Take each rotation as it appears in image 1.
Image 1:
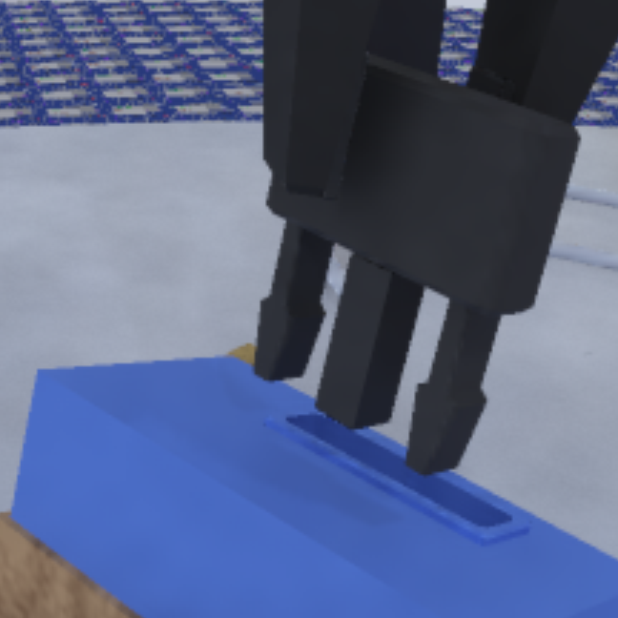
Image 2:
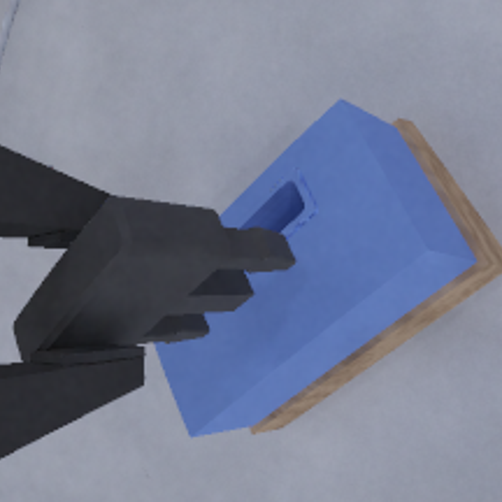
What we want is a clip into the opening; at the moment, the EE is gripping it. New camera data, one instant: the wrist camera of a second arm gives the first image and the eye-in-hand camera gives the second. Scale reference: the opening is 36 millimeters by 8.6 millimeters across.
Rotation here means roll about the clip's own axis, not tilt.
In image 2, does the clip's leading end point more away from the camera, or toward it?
away
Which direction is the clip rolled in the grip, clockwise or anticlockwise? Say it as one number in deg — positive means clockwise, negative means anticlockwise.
-29
